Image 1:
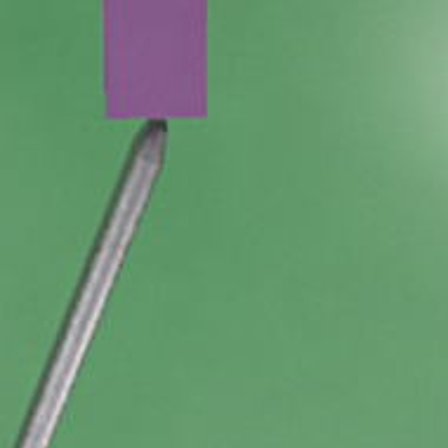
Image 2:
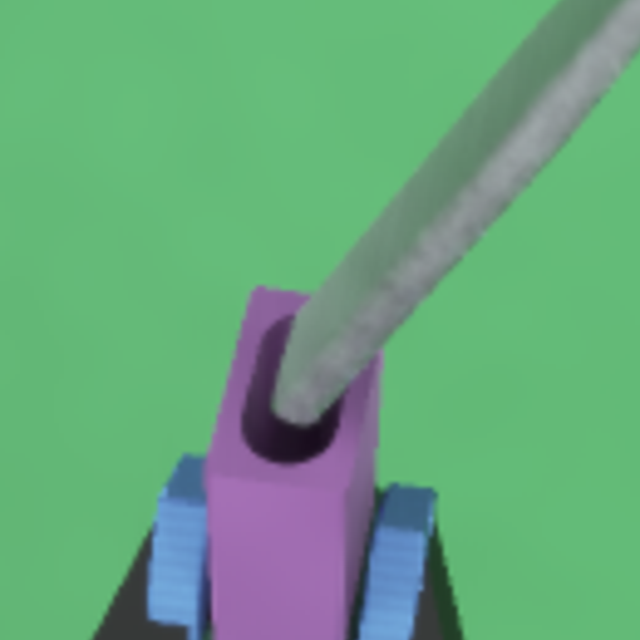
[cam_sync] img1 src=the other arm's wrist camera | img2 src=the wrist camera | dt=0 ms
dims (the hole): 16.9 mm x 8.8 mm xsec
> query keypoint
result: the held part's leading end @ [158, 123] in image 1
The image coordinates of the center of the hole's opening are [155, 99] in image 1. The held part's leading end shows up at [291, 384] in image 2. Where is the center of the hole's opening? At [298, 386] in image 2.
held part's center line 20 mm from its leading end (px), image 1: [107, 252]
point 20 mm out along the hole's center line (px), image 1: [157, 237]
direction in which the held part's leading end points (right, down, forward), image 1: [0.34, -0.90, -0.27]
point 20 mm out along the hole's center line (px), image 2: [299, 260]
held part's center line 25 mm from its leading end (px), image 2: [403, 254]
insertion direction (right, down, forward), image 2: [-0.19, 0.60, 0.77]
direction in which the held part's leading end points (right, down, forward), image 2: [-0.54, 0.49, 0.68]
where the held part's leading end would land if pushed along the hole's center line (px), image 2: [290, 401]
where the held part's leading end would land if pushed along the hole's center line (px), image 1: [158, 102]
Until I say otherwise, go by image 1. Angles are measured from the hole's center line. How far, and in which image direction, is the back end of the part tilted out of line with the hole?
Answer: 22° to the left
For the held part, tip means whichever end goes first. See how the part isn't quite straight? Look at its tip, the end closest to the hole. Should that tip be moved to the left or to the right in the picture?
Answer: Left
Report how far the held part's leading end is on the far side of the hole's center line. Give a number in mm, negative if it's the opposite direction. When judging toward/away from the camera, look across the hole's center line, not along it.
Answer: -2
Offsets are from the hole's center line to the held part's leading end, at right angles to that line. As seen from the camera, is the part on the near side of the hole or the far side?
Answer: near
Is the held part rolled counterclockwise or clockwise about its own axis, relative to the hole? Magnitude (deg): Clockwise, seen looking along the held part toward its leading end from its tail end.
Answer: 0 degrees
